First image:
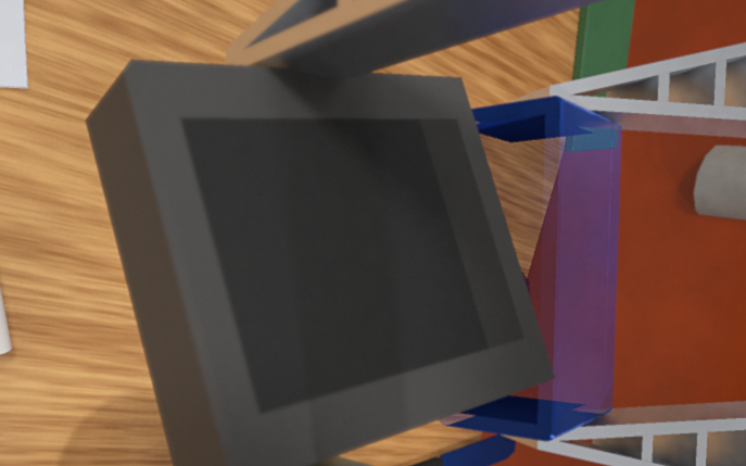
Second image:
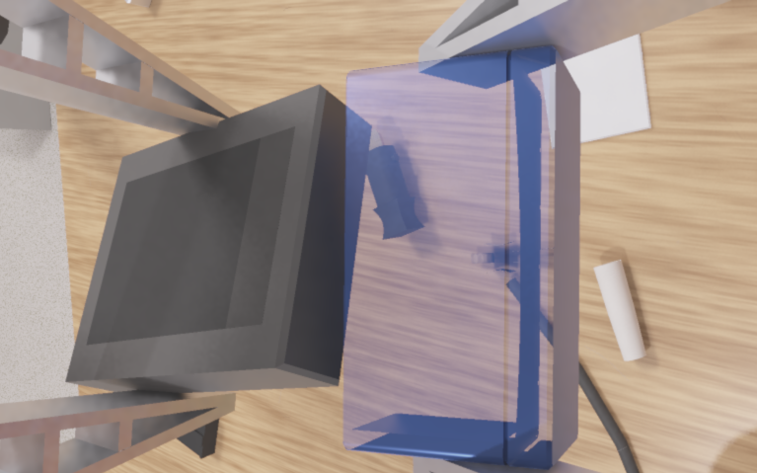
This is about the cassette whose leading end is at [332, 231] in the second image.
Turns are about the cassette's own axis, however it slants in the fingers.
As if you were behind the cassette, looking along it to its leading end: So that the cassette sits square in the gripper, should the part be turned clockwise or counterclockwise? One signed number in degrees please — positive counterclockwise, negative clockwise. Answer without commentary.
-16
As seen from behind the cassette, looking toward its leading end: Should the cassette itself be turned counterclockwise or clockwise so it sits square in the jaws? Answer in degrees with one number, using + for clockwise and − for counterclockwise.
16
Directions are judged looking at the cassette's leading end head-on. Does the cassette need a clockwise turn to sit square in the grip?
No
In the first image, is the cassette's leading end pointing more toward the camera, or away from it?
Away
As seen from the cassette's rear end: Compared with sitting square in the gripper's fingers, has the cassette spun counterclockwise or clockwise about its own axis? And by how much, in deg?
Counterclockwise, 16°
